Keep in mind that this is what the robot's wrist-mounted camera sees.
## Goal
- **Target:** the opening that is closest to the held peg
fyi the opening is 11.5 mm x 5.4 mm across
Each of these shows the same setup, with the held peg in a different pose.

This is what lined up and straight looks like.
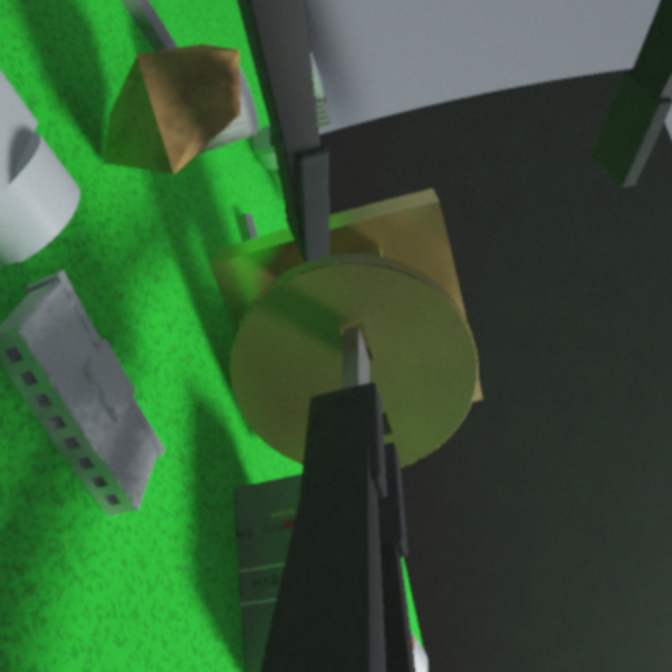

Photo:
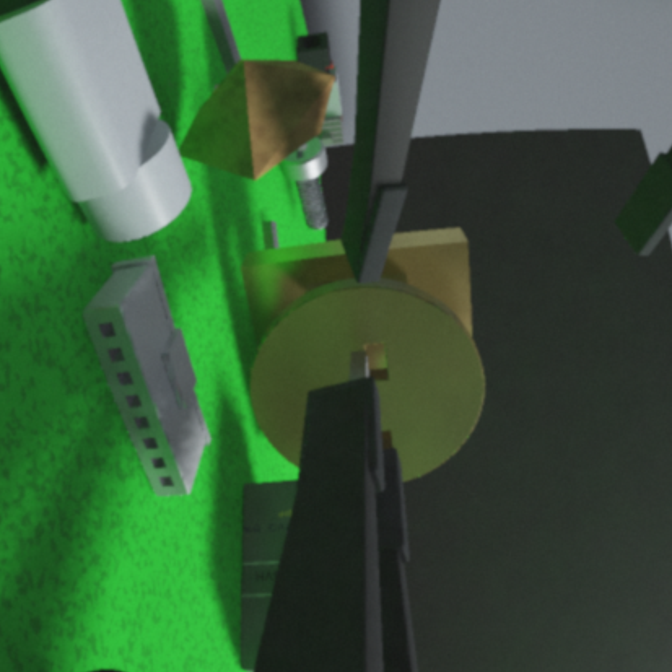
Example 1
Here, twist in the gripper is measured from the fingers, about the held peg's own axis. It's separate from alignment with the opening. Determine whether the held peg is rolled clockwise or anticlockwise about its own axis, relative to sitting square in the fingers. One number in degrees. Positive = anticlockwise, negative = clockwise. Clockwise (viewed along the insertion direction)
-9
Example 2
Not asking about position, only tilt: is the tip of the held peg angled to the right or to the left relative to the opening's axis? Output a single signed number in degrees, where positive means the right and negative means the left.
0
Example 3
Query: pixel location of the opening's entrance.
(376,362)
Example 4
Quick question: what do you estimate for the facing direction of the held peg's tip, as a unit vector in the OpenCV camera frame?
[0.02, -0.43, 0.90]

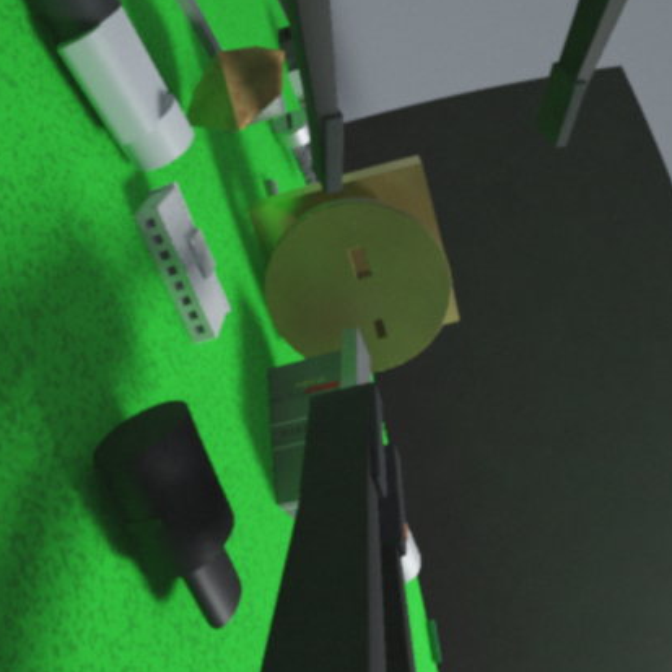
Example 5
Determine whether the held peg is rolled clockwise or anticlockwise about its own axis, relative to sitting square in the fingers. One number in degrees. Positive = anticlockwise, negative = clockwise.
4
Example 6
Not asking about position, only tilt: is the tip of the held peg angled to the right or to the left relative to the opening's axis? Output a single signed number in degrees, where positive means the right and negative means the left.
0
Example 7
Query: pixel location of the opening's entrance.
(360,263)
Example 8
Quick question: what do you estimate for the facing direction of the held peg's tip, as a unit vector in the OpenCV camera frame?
[0.00, -0.56, 0.83]

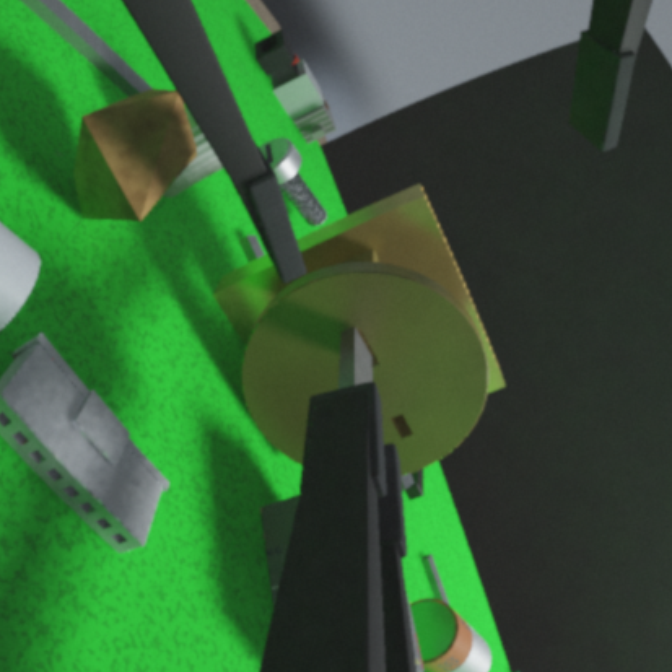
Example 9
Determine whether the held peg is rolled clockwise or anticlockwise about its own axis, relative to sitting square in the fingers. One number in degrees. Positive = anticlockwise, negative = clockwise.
10
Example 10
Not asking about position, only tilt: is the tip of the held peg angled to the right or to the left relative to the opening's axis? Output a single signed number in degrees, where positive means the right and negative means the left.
-1
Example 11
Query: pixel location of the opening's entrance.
(360,350)
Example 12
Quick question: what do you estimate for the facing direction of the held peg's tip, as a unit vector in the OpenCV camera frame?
[0.00, -0.56, 0.83]

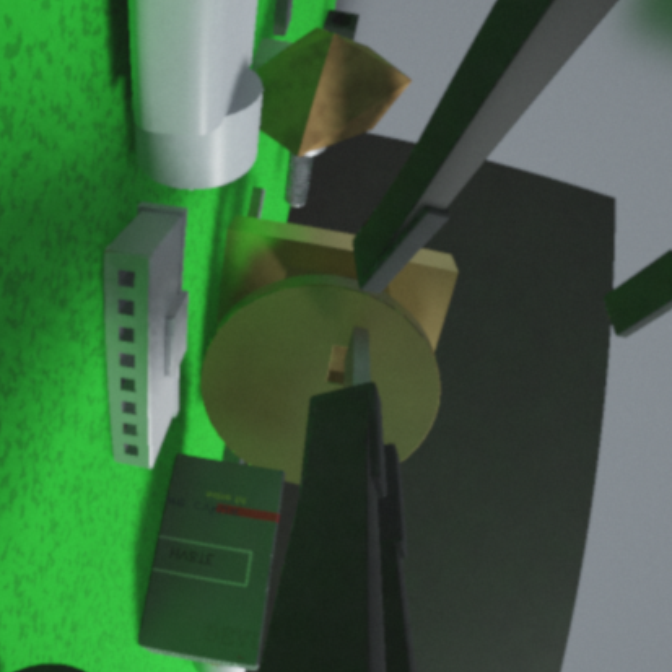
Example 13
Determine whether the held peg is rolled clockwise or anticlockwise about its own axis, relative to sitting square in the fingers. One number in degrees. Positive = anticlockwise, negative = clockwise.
-30
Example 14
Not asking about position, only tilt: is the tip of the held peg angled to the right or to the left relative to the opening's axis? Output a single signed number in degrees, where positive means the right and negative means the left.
0
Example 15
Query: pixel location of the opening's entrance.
(339,366)
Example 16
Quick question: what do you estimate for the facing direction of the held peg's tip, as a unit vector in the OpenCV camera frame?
[0.00, -0.56, 0.83]

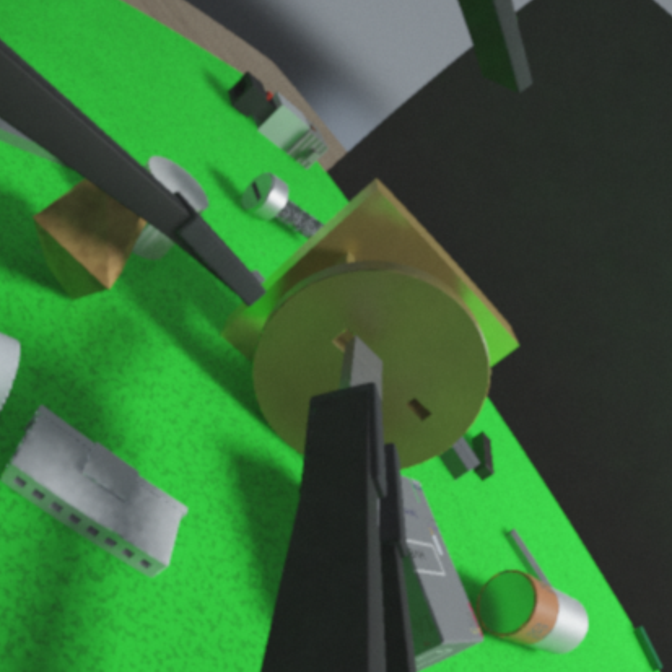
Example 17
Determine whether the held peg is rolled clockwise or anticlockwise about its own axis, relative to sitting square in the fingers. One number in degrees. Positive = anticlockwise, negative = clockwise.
28
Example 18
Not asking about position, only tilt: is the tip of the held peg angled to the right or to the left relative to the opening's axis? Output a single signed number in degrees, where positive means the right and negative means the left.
2
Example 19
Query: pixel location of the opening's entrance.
(354,348)
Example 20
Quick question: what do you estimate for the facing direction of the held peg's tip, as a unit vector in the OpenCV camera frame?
[0.05, -0.52, 0.85]

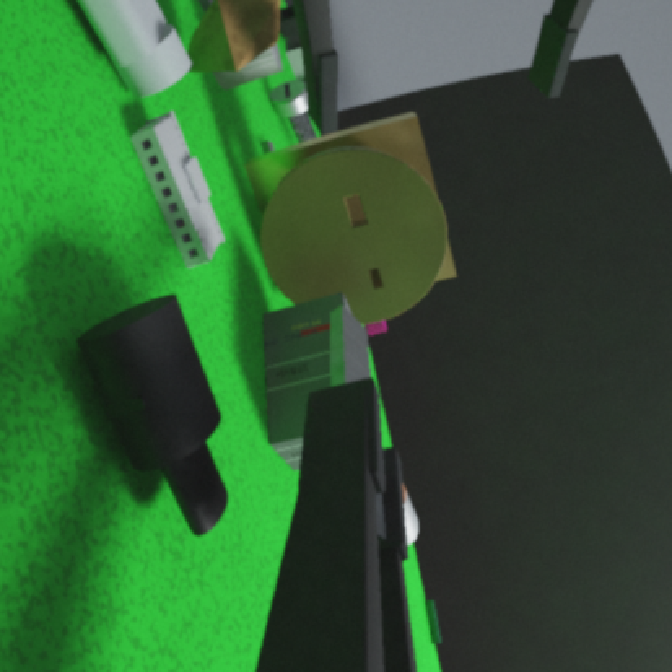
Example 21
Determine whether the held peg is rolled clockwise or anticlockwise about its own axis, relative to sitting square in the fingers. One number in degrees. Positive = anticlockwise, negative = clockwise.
22
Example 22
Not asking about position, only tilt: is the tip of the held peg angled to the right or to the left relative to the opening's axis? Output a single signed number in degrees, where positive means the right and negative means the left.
-2
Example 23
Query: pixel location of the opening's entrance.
(355,210)
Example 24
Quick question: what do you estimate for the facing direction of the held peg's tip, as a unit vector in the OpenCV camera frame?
[-0.04, -0.67, 0.74]

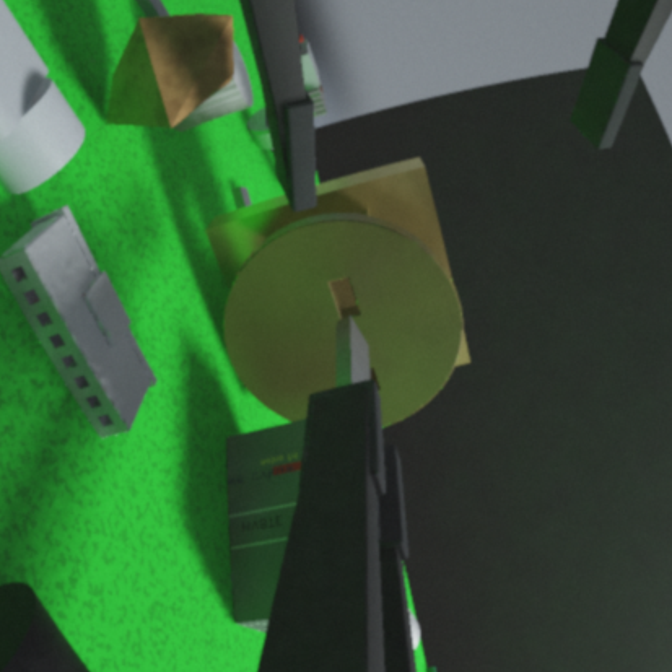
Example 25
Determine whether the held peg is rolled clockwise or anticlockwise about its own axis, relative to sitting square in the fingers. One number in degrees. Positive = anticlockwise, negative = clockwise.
11
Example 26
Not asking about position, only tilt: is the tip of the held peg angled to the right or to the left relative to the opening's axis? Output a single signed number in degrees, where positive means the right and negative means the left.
-1
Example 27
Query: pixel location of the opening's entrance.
(344,298)
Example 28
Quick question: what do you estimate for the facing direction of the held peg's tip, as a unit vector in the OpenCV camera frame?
[-0.02, -0.61, 0.79]
